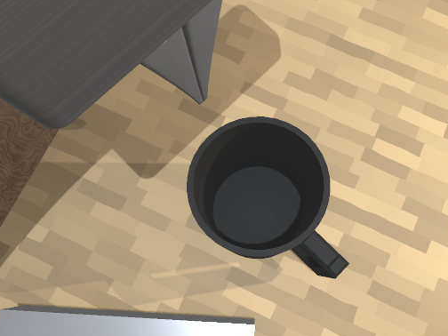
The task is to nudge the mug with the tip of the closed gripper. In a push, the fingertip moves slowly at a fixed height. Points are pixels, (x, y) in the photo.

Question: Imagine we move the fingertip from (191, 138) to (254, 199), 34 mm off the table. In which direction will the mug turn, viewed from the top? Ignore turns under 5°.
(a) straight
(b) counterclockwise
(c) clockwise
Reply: a
